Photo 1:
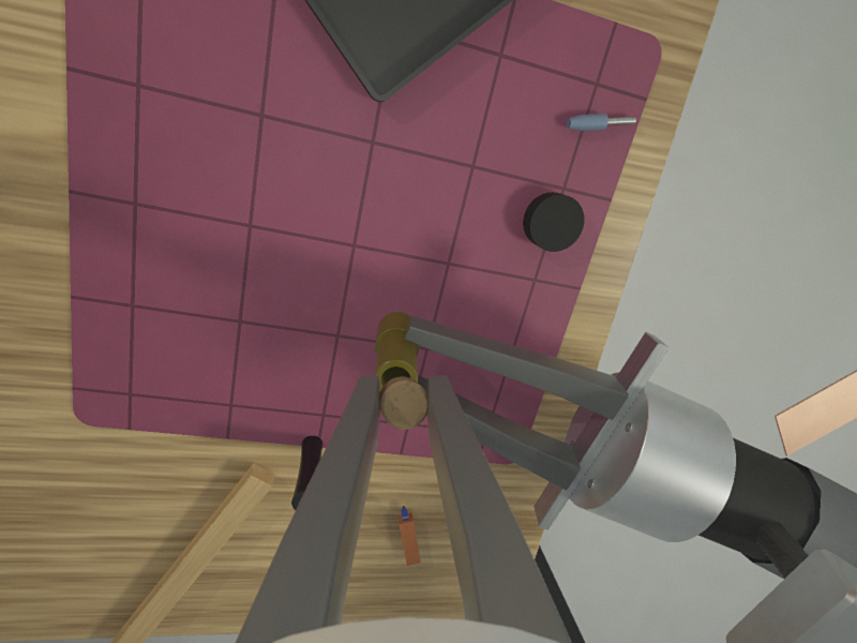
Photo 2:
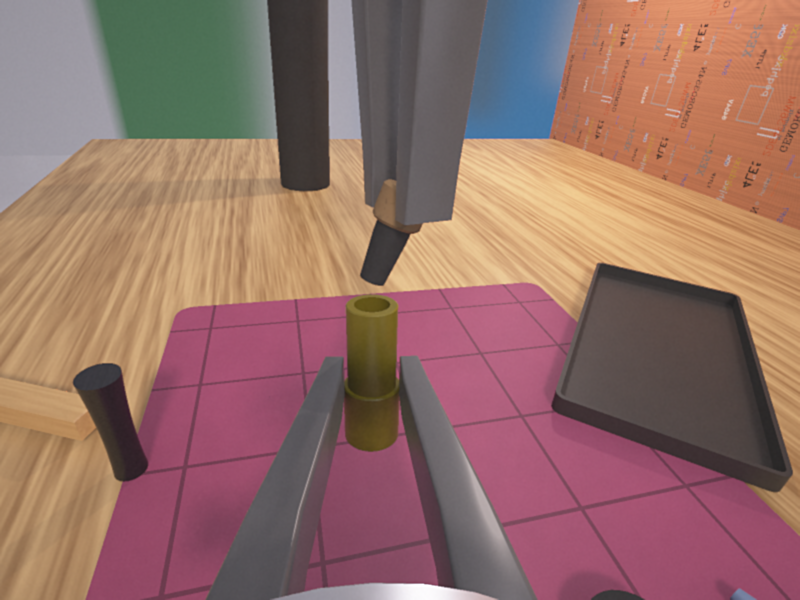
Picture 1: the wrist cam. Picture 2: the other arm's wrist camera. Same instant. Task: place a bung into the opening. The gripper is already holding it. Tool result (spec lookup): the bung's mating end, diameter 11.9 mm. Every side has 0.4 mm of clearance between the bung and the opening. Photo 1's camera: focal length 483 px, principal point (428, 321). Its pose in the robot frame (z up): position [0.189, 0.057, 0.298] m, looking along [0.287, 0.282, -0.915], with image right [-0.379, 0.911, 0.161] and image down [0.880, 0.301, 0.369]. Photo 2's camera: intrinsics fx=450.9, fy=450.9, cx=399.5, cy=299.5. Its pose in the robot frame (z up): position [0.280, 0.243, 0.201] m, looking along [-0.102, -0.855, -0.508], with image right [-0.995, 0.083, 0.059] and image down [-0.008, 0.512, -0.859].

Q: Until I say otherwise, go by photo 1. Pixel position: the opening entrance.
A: (396, 380)
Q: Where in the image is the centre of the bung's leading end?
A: (395, 390)
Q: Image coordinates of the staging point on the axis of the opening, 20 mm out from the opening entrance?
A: (395, 404)
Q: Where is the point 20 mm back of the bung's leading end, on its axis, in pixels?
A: (401, 399)
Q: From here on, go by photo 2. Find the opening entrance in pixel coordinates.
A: (372, 304)
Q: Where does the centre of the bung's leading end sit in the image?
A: (372, 279)
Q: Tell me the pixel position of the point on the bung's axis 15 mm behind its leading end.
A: (388, 239)
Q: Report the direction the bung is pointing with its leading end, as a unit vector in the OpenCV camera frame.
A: [-0.38, 0.86, 0.34]
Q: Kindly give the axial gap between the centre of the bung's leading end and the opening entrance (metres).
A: 0.009
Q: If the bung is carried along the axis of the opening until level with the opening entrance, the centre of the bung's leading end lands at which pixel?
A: (372, 304)
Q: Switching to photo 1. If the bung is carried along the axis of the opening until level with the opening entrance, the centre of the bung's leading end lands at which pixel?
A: (395, 380)
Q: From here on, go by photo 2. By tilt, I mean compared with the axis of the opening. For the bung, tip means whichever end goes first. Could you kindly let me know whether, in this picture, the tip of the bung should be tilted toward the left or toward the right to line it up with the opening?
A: The tip should be tilted toward the right.
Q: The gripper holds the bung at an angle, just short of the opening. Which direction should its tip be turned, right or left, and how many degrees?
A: Right, 21 degrees
